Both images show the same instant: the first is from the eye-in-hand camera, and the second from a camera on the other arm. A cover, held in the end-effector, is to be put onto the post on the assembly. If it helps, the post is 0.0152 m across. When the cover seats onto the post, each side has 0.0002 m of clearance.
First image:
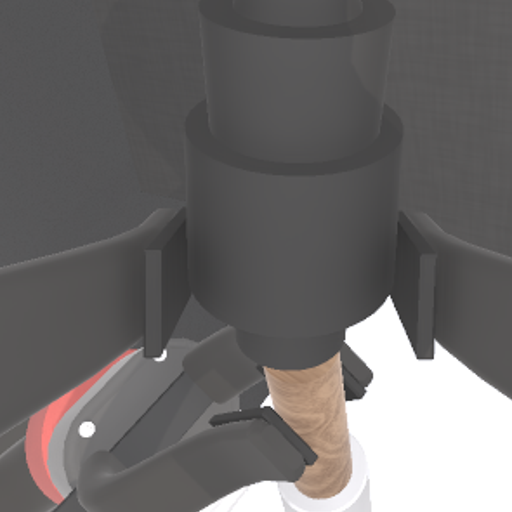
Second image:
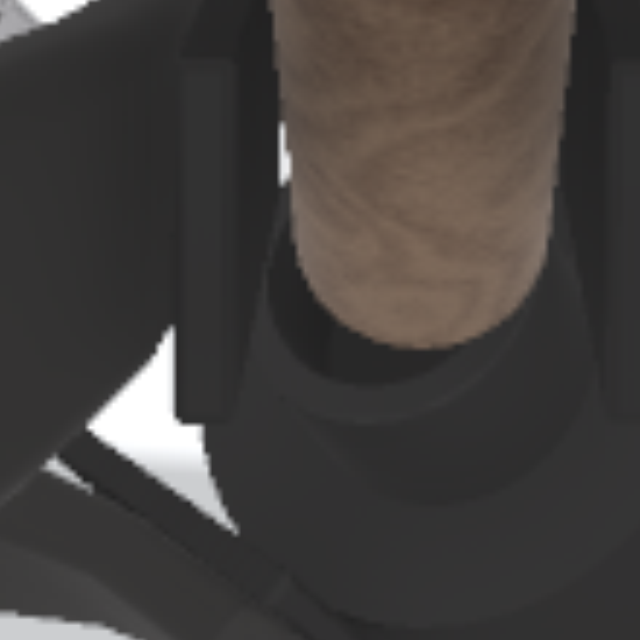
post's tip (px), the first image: (299, 348)
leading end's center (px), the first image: (290, 332)
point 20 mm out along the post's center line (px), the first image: (288, 286)
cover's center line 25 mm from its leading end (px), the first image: (293, 217)
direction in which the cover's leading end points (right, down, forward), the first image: [-0.05, 0.88, 0.48]
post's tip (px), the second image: (421, 224)
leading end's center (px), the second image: (385, 266)
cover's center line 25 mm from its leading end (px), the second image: (491, 417)
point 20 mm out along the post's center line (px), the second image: (420, 338)
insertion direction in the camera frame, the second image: [0.03, -0.56, -0.83]
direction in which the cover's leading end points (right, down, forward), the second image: [-0.26, -0.60, -0.76]
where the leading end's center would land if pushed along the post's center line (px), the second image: (384, 211)
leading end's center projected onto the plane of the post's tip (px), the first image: (295, 358)
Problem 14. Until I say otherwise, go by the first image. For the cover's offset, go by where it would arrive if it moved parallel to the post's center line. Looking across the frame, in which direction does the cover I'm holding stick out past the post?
To the left.
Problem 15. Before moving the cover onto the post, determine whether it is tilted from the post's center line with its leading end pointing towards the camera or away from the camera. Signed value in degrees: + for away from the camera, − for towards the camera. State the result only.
-15
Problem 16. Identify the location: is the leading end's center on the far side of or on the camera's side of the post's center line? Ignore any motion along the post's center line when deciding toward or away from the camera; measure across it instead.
camera's side
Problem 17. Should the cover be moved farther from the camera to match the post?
Yes
